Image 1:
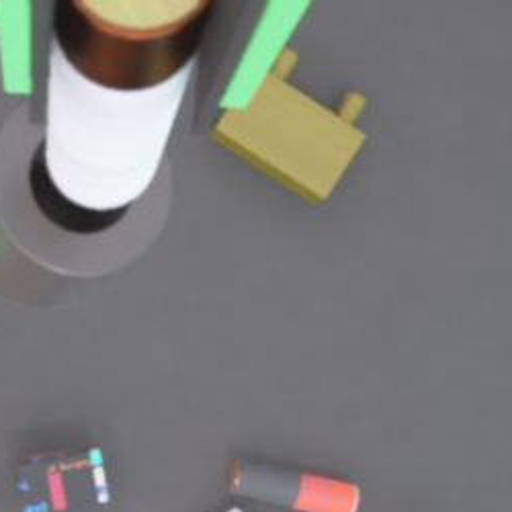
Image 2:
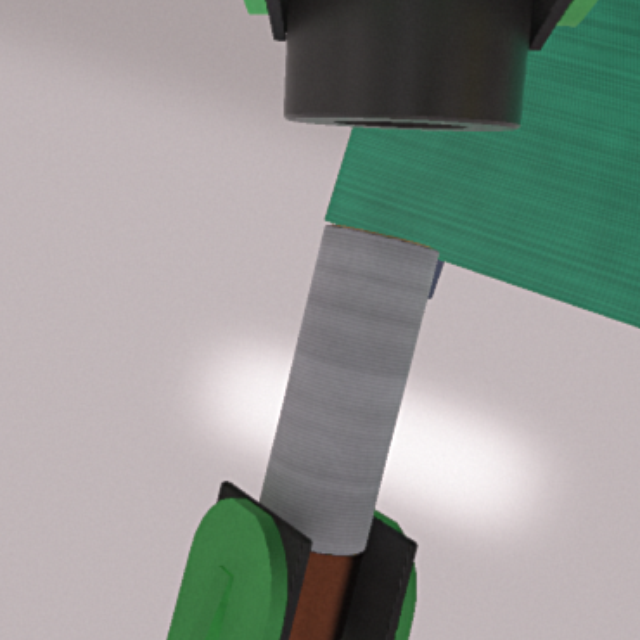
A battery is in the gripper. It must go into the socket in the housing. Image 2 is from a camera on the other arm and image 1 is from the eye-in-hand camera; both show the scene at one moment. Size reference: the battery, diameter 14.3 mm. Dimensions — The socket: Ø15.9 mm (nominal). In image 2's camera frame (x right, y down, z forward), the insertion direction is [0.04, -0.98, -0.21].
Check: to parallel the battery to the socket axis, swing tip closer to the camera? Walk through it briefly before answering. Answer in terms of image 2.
If it were straight, the battery would be seen about 95° from end-on
It's seen about 87° from end-on
Its rear end leans 95 - 87 = 8° closer to the camera, so its tip points farther from the camera
Answer: Yes
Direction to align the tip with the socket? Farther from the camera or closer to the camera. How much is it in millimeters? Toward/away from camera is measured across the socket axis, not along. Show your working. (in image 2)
Image 2: tip at (382, 236), socket at (400, 124)
Image 1: tip at (101, 154), socket at (82, 178)
Let g be the gap along the axis, d the offset away from image 2's camera, and s the offset to the right in image 2
s ≈ -1.3 mm
In image 2 it looks 13.3 mm out along the axis: 1.0 g + 0.04 d = 13.3
In image 1 it looks -0.3 mm across the axis (right is positive): 0.96 d + 0.27 s = -0.3
Solving: g = 13.3 mm, d = 0.1 mm
Answer: 0.1 mm closer
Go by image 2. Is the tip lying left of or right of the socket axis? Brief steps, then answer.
Tip at (382, 236), socket at (400, 124)
Gap along the axis ≈ 13.3 mm
Pushed straight in, it lands at (389, 124)
Its miss has a component of 10.7 px left
Scale that way ≈ 8.49 px/mm
Offset = 10.7 / 8.49 = 1.3 mm
Answer: Left
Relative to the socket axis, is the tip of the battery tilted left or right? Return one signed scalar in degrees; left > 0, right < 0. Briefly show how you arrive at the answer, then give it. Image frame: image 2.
Tip at (382, 236)
30 mm back along its center line: (324, 472)
If it were straight, that would be at (367, 470)
The difference has a component of 41.4 px left
At about 7.9 px/mm, that's 41.4 / 7.9 = 5.2 mm
Its rear end leans asin(5.2 / 30) = 10° that way, so its tip points right
Answer: -10
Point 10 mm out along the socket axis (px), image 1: (102, 156)
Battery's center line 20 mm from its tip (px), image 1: (113, 93)
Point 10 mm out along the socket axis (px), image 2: (394, 210)
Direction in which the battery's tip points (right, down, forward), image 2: [0.23, -0.97, -0.09]
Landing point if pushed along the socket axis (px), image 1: (75, 183)
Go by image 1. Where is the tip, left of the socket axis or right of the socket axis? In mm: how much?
1.0 mm left
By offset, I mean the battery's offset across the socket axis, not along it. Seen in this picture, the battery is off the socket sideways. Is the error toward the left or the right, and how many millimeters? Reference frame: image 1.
Toward the left, 1.0 mm
